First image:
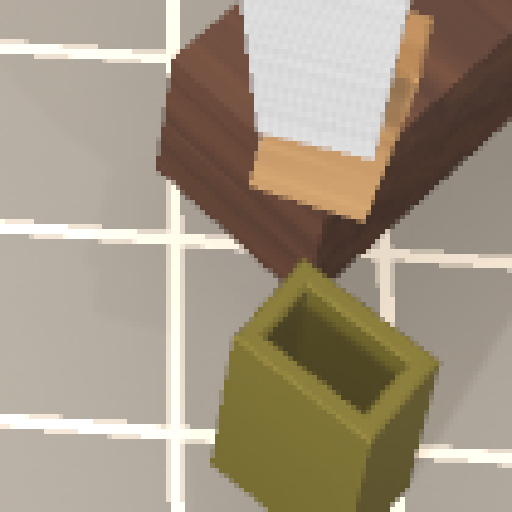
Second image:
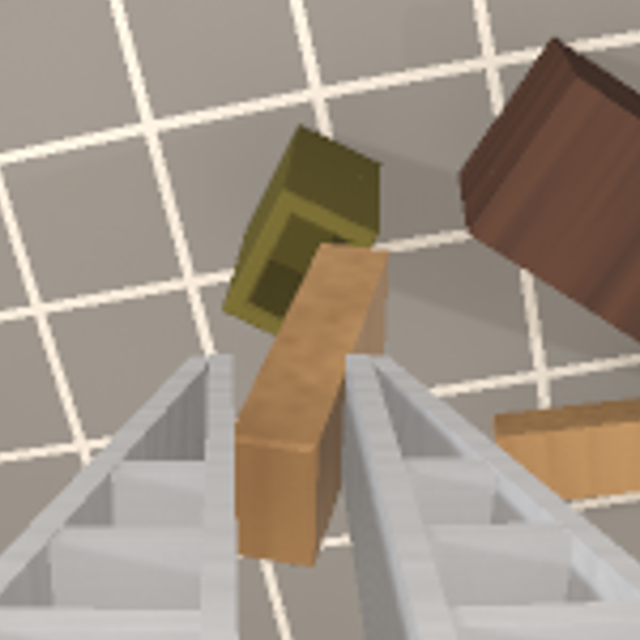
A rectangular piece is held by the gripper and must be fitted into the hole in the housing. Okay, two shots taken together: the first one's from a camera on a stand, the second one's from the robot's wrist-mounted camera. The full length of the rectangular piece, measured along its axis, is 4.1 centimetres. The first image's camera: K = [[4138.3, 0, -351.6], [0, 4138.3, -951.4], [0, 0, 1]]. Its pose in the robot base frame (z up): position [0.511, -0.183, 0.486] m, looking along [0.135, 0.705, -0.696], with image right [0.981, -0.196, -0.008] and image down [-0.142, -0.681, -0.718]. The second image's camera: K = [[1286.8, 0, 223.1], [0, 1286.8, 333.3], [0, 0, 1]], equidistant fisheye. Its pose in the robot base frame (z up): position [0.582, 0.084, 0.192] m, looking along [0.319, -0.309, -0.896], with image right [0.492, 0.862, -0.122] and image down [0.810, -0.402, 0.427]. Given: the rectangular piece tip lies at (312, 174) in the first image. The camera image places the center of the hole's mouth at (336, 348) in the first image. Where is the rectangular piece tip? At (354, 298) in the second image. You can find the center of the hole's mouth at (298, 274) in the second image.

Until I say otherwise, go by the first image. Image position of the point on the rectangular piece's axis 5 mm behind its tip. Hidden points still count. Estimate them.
(318, 158)
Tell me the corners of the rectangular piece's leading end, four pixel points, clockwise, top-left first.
(266, 131), (372, 164), (360, 218), (252, 184)
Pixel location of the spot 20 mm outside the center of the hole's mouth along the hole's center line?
(355, 261)
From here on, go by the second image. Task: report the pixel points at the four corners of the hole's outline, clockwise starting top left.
(292, 216), (350, 243), (304, 330), (247, 304)
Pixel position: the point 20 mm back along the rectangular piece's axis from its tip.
(319, 385)
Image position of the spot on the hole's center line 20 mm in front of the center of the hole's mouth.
(287, 337)
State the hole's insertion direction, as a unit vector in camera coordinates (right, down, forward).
[0.12, -0.43, 0.90]
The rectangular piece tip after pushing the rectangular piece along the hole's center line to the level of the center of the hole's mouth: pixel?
(359, 229)
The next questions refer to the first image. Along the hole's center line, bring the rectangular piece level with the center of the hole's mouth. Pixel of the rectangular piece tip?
(293, 274)
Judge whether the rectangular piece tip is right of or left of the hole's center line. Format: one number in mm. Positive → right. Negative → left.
-6.7
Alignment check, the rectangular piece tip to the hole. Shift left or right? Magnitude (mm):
right, 6.7 mm
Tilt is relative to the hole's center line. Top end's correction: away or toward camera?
away
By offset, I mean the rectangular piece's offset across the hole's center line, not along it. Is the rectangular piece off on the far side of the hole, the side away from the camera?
Yes
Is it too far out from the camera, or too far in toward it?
Too far out from the camera, 8.1 mm.
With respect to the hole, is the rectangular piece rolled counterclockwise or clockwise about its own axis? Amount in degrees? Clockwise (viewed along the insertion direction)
counterclockwise, 24.4°
